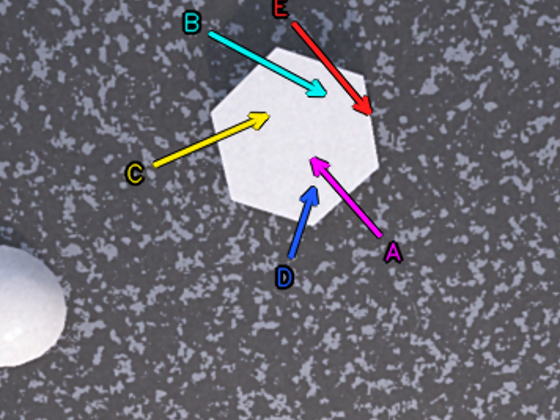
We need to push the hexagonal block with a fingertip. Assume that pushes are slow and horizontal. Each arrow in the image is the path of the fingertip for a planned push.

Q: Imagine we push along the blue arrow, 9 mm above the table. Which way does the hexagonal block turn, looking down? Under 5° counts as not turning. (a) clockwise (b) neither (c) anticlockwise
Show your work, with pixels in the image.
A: The push goes from (291, 256) to (313, 189).
In the image, it goes mostly up.
The center of mass is at (294, 140).
The push's line passes right of the center of mass.
Pushing up, right of the center of mass, turns it counterclockwise.
Answer: c
